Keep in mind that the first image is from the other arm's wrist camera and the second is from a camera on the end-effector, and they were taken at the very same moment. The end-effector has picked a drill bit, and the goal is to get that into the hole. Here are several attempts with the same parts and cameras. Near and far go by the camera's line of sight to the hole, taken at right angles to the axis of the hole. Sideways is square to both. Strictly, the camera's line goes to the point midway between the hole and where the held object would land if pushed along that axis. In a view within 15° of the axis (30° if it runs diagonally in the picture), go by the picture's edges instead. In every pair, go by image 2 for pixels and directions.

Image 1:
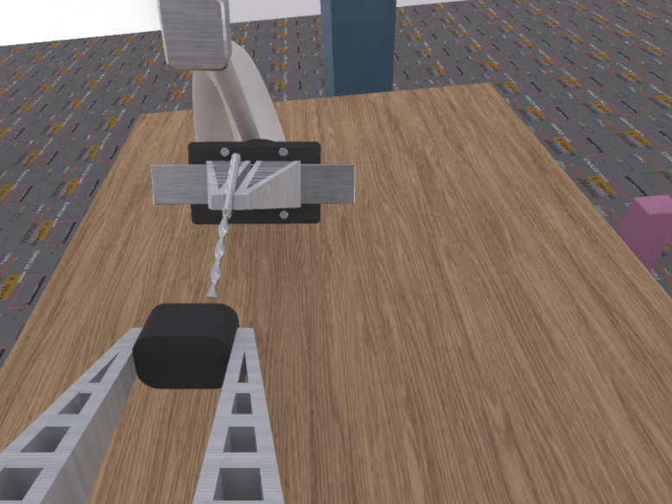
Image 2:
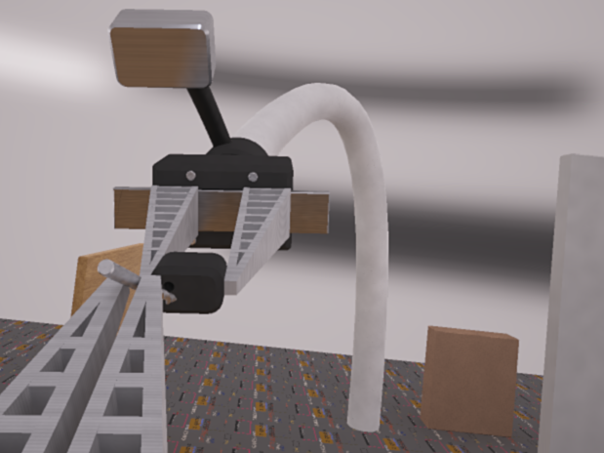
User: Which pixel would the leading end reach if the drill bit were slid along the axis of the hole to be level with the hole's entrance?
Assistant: (177, 287)

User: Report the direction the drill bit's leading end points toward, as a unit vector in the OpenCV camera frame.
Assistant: [0.05, 0.31, 0.95]

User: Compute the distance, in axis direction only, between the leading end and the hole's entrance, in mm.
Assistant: 10.4 mm

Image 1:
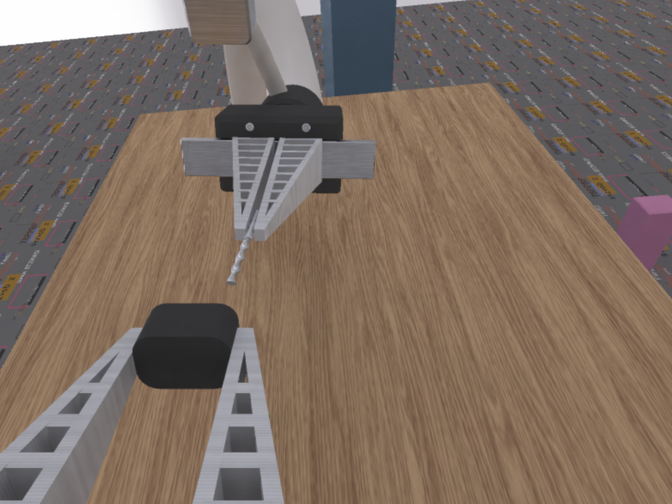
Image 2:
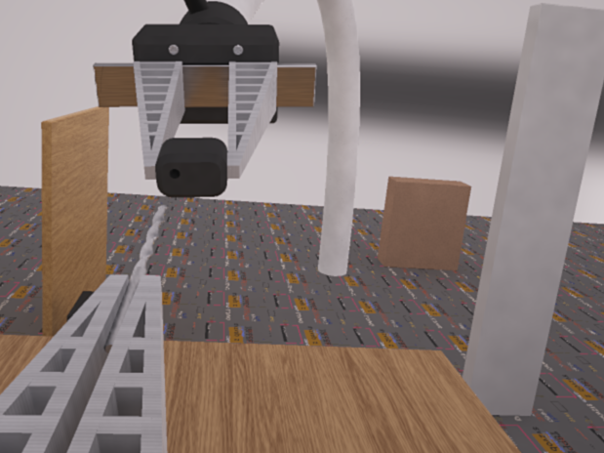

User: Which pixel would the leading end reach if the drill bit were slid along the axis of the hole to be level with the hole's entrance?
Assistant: (170, 177)

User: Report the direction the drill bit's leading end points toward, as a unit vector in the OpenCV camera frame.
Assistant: [0.00, -0.46, 0.89]

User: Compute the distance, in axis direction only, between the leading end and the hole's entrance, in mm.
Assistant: 21.1 mm
